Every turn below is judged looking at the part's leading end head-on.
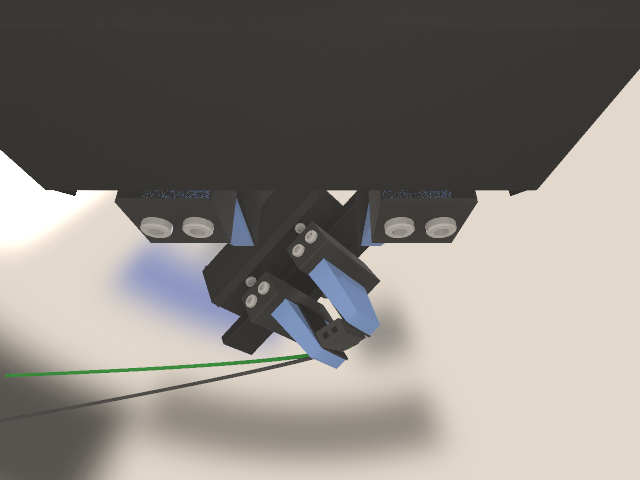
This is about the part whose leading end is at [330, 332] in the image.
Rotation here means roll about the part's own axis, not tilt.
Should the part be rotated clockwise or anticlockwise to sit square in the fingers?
Anticlockwise
